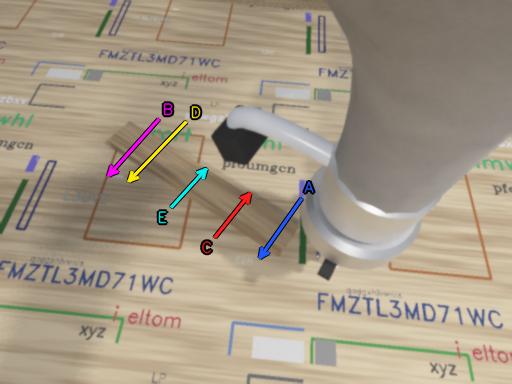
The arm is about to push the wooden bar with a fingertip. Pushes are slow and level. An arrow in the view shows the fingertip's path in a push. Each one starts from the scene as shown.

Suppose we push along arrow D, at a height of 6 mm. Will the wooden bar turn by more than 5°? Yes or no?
Yes

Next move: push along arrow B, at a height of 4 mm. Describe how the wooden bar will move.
It slides, and turns counterclockwise by about 30° (seen from above).

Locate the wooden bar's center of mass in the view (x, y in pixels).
(197, 183)
